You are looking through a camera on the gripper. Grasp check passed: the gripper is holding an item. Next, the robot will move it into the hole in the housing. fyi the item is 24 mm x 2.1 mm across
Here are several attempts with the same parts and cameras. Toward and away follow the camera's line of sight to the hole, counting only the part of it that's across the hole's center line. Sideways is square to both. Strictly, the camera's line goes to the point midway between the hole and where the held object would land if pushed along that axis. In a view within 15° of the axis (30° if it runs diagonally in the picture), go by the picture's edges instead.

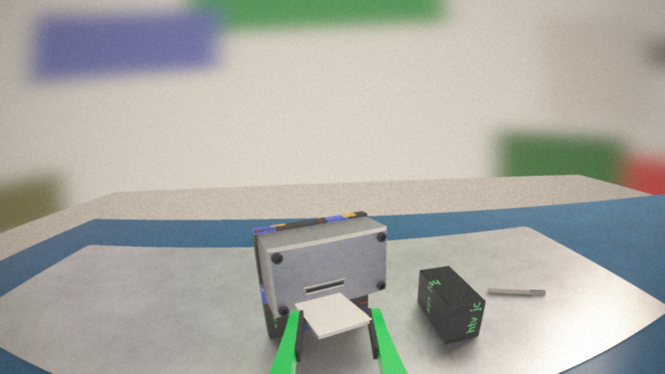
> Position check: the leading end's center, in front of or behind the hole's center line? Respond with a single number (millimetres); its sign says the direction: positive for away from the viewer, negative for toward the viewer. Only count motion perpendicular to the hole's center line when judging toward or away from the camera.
-17.2

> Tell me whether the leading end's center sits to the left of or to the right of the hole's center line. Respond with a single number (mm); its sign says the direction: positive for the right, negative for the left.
-7.8

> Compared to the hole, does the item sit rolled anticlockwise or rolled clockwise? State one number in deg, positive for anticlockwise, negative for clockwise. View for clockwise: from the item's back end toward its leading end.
0

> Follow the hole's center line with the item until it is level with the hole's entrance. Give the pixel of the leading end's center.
(300, 276)

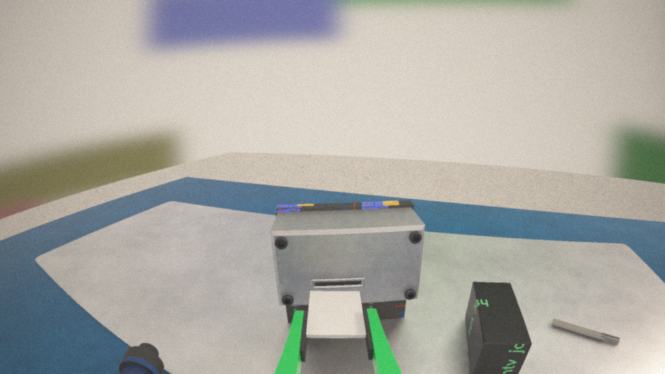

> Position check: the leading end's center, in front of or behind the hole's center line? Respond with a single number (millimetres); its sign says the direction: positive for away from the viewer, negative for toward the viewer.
-1.2

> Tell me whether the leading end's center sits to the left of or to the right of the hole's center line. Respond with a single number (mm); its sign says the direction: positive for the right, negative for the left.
-1.9

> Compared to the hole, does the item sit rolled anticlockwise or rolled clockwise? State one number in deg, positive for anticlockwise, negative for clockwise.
-3

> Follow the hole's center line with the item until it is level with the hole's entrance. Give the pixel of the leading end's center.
(334, 282)

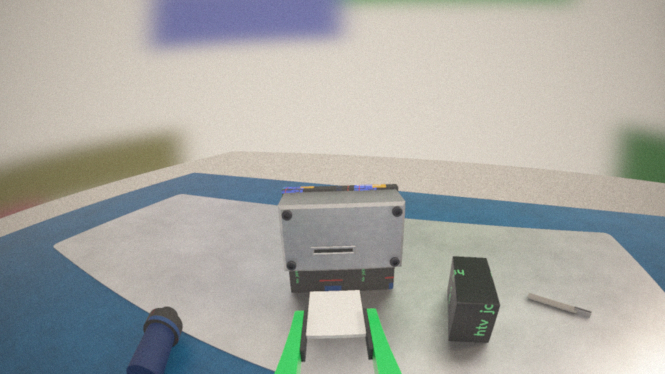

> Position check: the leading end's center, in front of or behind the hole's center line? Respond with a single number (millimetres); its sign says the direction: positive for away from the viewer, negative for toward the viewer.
0.0

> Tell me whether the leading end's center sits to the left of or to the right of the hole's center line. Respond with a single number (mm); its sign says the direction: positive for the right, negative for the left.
0.0

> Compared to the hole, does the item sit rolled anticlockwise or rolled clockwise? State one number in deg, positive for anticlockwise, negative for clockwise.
0

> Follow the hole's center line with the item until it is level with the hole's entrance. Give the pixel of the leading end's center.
(333, 251)

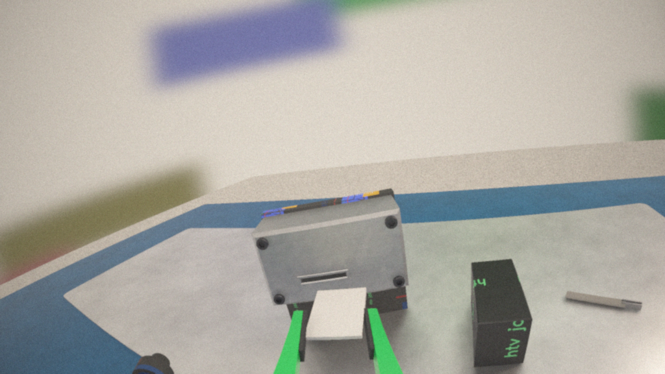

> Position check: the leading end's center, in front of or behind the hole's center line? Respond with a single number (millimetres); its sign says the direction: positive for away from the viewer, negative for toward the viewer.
-1.2

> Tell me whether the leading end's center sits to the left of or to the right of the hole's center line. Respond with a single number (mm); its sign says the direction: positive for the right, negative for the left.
9.7

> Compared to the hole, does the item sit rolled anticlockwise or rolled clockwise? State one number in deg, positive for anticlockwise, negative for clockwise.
-1

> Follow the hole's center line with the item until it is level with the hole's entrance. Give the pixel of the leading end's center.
(341, 277)
